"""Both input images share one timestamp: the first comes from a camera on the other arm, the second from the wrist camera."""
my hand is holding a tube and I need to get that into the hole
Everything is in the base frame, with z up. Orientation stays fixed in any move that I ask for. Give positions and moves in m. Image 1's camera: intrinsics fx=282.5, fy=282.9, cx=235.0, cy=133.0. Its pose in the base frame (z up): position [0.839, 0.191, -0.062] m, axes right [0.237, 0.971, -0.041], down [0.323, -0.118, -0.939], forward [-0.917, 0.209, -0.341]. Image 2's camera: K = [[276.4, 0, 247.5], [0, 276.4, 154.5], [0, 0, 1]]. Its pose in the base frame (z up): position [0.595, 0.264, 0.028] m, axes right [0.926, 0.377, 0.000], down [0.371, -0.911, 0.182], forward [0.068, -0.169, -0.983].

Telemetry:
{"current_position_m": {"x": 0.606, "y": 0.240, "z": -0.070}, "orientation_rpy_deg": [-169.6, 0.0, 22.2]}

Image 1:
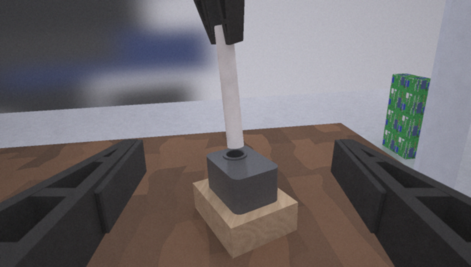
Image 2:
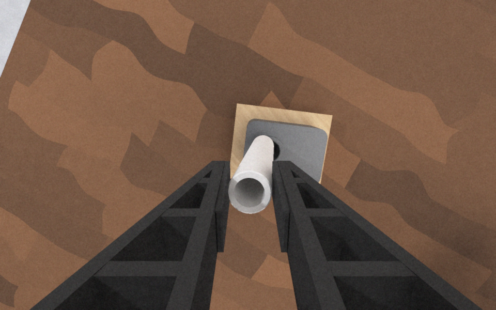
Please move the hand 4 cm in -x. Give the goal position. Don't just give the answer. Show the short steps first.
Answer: Now at {"x": 0.606, "y": 0.240, "z": -0.070}
Move by {"x": -0.040, "y": 0.000, "z": 0.000}
x: 0.606 - 0.040 = 0.566
y: 0.240 + 0.000 = 0.240
z: -0.070 + 0.000 = -0.070
Answer: {"x": 0.566, "y": 0.240, "z": -0.070}
